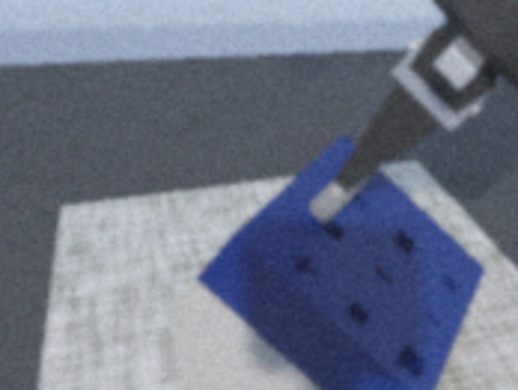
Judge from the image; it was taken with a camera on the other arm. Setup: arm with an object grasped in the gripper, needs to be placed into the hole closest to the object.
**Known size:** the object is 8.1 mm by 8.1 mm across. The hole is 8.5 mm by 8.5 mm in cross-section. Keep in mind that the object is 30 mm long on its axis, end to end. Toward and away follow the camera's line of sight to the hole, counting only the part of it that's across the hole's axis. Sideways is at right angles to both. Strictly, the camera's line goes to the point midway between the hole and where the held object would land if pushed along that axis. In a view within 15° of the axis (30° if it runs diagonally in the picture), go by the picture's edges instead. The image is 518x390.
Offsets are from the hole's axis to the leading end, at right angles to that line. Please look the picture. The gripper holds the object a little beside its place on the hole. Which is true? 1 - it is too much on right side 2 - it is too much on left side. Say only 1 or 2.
2
